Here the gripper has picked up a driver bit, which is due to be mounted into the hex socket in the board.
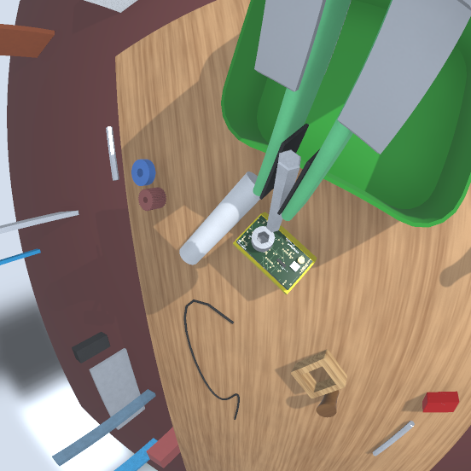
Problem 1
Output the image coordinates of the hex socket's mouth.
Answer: [263, 237]
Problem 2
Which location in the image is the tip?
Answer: [273, 225]
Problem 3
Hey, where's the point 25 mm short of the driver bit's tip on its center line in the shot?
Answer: [276, 212]
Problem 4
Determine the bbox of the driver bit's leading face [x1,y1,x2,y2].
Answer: [267, 220, 278, 231]
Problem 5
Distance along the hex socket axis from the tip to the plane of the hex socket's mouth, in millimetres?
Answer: Hard to tell at this size: about 31 to 52 mm. A closer look would settle it.
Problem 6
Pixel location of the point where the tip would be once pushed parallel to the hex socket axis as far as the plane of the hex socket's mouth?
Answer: [268, 239]
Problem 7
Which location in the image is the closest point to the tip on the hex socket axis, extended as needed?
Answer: [266, 223]
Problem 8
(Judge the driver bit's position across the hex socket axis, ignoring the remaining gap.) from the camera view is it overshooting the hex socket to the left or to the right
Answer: to the right
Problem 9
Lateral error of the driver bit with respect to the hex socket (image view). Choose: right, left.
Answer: Right
